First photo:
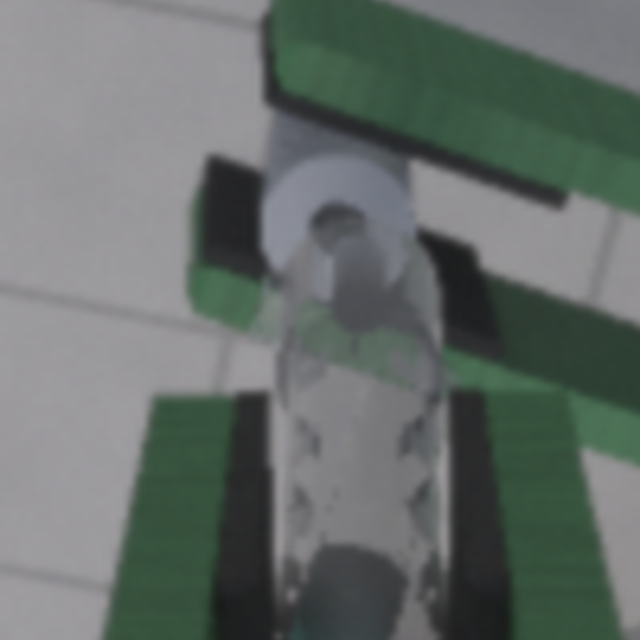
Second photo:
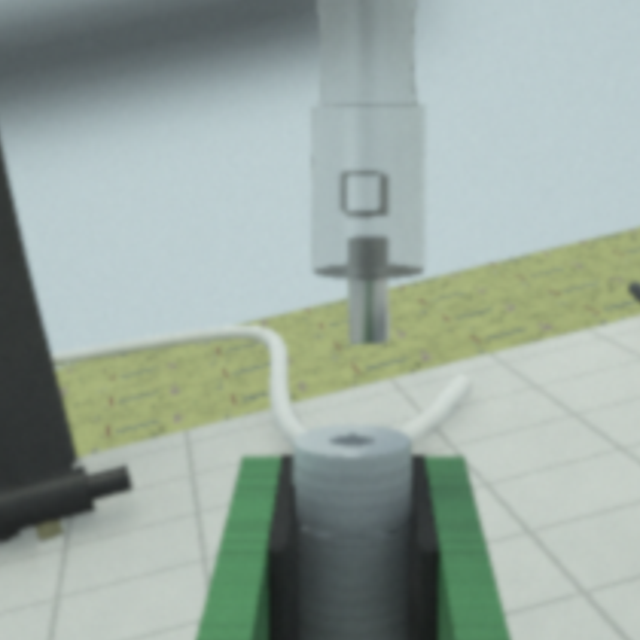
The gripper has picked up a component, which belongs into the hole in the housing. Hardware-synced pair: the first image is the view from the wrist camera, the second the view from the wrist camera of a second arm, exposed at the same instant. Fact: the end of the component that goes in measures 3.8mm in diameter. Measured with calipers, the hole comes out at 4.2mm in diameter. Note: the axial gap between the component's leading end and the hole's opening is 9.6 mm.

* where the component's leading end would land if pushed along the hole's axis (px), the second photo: (369, 442)

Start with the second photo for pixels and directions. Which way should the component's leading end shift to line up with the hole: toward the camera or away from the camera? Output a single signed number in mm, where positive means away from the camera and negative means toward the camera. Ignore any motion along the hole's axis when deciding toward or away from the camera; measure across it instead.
0.9

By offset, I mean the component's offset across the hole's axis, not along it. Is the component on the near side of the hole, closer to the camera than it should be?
Yes
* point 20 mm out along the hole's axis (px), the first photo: (337, 329)
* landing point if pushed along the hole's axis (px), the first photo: (357, 214)
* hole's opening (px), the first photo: (338, 229)
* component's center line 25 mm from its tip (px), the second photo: (367, 62)
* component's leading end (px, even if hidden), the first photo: (358, 259)
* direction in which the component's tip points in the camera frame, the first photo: [0.00, -0.27, 0.96]

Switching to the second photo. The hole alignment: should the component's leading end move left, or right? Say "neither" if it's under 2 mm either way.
neither

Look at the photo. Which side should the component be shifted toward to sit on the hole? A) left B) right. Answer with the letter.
A
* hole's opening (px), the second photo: (352, 439)
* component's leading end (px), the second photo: (368, 340)
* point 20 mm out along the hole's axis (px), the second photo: (351, 226)
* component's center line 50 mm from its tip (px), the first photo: (361, 593)
